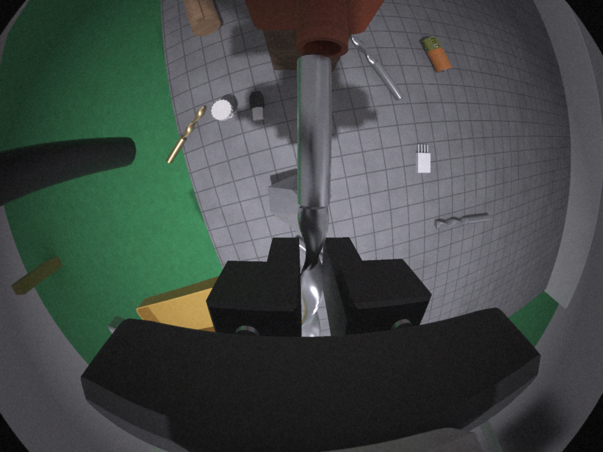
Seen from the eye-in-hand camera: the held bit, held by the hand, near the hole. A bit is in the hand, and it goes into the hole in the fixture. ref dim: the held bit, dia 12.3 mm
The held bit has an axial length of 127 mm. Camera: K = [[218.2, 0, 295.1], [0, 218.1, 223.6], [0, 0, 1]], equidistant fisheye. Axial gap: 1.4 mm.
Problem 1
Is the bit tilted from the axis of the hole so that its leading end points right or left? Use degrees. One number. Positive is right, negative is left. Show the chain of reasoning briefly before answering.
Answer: Leading end at (314,58)
50 mm back along its center line: (313,188)
If it were straight, that would be at (311,188)
The difference has a component of 2.9 px right
At about 2.69 px/mm, that's 2.9 / 2.69 = 1.1 mm
Its tail end leans asin(1.1 / 50) = 1° that way, so its leading end points left
So: -1

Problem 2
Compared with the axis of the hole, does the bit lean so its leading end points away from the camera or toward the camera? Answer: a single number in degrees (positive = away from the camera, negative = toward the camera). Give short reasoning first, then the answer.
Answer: If it were straight, the bit would be seen about 66° from end-on
It's seen about 66° from end-on
Its tail end leans 66 - 66 = 0°
So: 0

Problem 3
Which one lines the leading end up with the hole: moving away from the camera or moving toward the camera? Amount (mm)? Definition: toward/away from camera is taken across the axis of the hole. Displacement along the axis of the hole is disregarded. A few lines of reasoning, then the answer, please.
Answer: Leading end at (314,58), hole at (322,48)
Gap along the axis ≈ 1.4 mm
Pushed straight in, it lands at (314,54)
Its miss has a component of 6.2 px away from the camera
Scale that way ≈ 1.11 px/mm
Offset = 6.2 / 1.11 = 5.6 mm
So: 5.6 mm toward

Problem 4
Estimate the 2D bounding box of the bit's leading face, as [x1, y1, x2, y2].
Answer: [300, 52, 327, 62]

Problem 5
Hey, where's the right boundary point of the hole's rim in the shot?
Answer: (341,49)

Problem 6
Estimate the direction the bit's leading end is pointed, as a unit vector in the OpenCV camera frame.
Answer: [0.00, -0.94, -0.34]
